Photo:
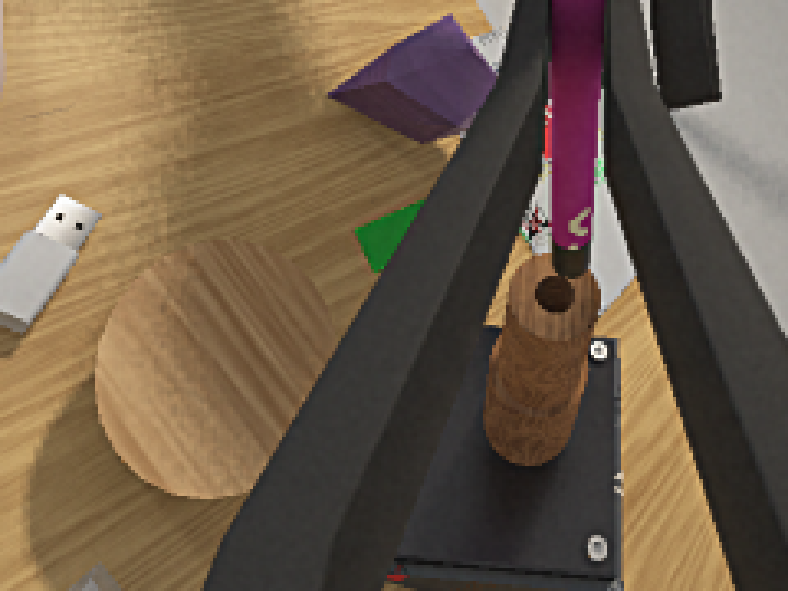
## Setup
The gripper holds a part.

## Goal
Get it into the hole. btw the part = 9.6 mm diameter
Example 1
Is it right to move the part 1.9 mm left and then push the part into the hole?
Not yet. Tilt the part's tail end 6° right, pivoting on its leading end. Then make that move, and slide it straight in.
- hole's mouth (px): (555, 294)
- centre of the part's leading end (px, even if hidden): (570, 262)
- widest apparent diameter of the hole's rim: 40 px
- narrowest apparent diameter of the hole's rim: 38 px
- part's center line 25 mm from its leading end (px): (572, 198)
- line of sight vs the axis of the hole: 30°
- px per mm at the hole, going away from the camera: 3.8
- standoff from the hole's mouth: 14.9 mm
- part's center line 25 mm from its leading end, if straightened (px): (585, 199)
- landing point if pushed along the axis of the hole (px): (562, 295)
